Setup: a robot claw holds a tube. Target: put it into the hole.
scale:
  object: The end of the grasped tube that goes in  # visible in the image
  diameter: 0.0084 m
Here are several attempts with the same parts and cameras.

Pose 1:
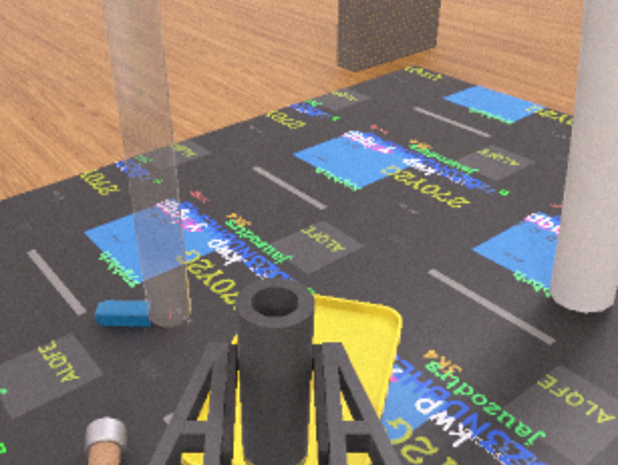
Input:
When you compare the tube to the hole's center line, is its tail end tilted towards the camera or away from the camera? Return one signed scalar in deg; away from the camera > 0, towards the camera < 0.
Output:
1
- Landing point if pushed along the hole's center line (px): x=170, y=320

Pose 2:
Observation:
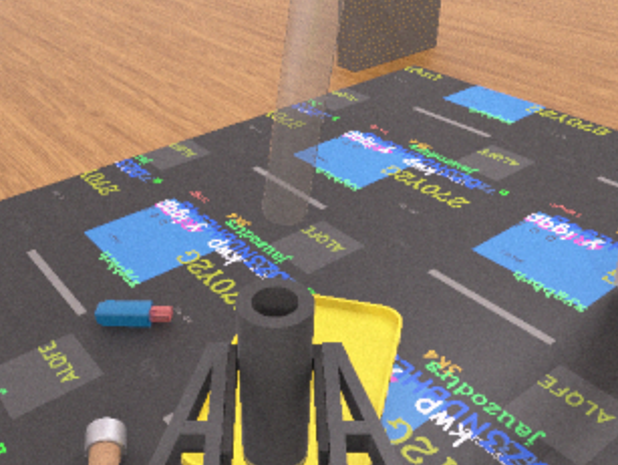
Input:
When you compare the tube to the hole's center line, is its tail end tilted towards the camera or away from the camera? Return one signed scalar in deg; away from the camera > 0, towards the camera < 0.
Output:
1
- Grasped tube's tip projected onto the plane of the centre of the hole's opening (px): x=282, y=300
